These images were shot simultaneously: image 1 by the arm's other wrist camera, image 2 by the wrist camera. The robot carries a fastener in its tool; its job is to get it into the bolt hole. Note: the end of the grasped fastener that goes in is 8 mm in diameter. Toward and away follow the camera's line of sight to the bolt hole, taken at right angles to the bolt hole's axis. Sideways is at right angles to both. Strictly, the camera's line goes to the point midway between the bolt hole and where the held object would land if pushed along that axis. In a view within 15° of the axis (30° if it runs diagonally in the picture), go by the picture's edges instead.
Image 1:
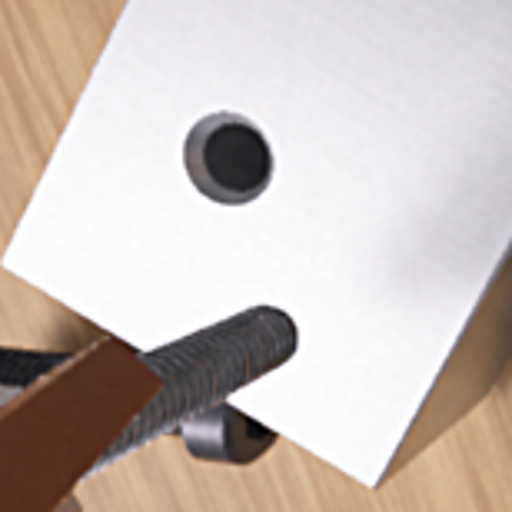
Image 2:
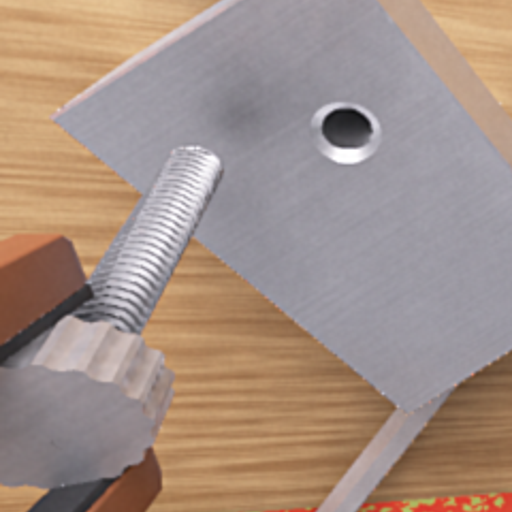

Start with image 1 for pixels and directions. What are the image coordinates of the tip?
(267, 336)
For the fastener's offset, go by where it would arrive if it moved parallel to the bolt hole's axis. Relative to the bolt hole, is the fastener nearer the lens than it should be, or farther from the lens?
Nearer
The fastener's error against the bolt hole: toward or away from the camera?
Toward
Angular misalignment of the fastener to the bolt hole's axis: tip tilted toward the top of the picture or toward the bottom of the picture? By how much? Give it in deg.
down, 1°
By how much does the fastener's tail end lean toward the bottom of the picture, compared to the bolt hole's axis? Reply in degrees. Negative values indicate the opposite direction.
-1
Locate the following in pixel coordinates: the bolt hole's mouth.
(228, 159)
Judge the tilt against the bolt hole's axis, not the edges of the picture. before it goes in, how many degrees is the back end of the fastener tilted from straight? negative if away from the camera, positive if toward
+7°
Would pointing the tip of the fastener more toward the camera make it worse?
No
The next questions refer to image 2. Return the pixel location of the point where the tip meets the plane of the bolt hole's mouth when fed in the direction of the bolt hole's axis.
(215, 141)
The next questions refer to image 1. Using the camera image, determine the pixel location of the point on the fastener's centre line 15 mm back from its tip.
(187, 375)
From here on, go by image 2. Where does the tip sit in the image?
(195, 166)
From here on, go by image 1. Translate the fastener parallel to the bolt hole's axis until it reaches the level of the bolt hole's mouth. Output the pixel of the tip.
(319, 311)
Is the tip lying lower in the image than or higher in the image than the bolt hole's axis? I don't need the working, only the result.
lower
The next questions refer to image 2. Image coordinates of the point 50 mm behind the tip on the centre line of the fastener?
(46, 424)
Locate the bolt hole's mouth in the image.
(346, 132)
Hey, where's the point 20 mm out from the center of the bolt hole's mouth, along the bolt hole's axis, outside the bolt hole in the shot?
(327, 182)
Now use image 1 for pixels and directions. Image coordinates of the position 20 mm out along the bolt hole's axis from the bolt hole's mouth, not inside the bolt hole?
(97, 187)
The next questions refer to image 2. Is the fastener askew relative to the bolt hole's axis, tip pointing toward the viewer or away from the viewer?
toward
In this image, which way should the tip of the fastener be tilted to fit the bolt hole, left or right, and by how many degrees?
Right, 3 degrees
